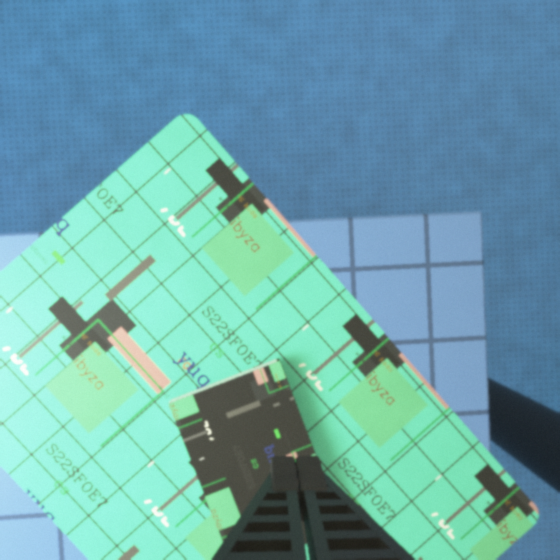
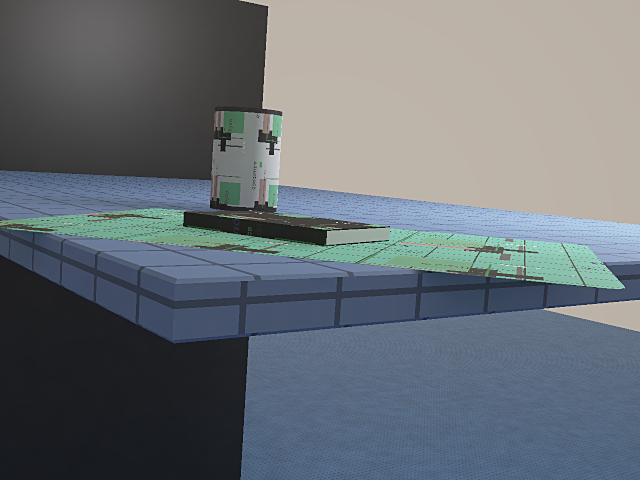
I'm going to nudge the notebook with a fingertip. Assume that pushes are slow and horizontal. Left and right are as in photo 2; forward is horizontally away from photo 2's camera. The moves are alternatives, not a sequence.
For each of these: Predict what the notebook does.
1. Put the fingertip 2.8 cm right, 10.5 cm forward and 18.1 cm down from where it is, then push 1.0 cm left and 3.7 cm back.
It slides, and turns clockwise by about 20° (seen from above).
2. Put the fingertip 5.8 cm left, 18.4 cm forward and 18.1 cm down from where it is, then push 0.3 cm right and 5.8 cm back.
It slides, and turns counterclockwise by about 5° (seen from above).
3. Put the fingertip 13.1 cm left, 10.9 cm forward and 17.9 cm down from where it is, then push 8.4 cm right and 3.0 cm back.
It slides along with almost no turn.
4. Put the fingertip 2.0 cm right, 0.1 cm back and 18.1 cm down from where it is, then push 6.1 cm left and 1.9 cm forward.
It slides, and turns clockwise by about 25° (seen from above).
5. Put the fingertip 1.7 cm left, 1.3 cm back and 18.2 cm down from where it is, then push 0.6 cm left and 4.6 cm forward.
It slides, and turns counterclockwise by about 10° (seen from above).
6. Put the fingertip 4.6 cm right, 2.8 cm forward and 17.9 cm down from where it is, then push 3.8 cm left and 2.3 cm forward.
It slides along with almost no turn.
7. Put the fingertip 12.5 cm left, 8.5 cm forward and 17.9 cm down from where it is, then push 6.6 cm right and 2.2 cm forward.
It slides, and turns clockwise by about 20° (seen from above).
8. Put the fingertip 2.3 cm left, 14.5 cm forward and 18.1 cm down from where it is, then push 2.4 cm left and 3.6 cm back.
It slides, and turns counterclockwise by about 20° (seen from above).
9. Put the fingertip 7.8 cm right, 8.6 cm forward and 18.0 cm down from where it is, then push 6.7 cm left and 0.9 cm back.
It slides, and turns clockwise by about 15° (seen from above).
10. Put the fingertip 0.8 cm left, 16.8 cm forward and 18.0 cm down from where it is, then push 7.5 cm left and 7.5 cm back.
It slides, and turns counterclockwise by about 40° (seen from above).
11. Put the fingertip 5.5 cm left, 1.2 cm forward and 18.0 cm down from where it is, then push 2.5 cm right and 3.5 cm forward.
It slides, and turns counterclockwise by about 10° (seen from above).
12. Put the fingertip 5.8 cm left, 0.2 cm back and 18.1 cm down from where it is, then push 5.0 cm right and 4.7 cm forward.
It slides, and turns counterclockwise by about 25° (seen from above).
